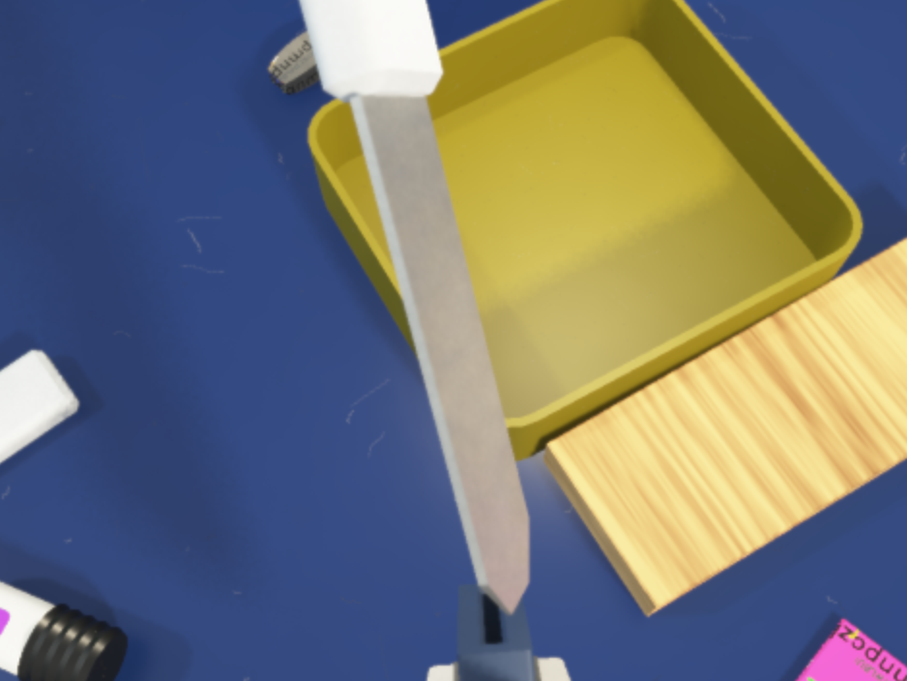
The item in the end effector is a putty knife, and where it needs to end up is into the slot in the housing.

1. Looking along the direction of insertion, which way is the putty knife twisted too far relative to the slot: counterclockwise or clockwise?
clockwise
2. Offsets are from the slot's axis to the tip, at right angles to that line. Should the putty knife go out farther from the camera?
Yes
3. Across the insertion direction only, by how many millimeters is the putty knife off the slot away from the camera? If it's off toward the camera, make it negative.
-2 mm
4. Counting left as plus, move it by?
4 mm
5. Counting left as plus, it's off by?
-4 mm
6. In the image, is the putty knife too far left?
No
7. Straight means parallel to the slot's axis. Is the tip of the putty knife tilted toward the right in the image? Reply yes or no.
yes
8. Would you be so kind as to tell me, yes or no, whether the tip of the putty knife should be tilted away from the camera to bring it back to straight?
No
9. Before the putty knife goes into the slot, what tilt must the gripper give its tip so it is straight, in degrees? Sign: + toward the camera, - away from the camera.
+6.8°
